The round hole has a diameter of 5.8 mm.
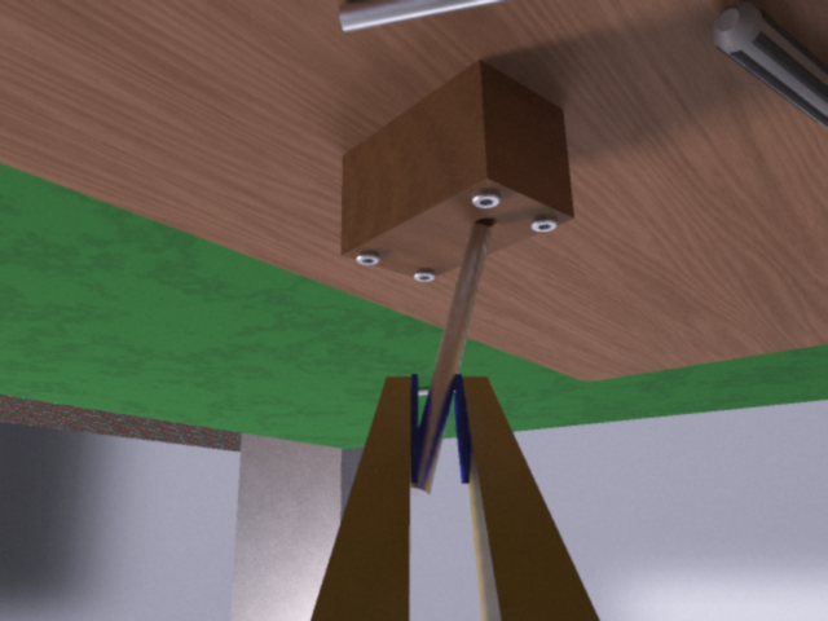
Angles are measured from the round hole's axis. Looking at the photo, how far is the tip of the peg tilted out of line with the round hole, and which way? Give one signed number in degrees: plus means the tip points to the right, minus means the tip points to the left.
13.0°
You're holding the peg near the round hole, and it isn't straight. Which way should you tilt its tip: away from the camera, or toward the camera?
toward
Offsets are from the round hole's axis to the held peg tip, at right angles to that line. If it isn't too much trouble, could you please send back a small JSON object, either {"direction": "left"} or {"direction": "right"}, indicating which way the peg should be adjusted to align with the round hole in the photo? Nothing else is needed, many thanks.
{"direction": "right"}
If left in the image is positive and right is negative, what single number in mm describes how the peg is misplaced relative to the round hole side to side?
+2 mm
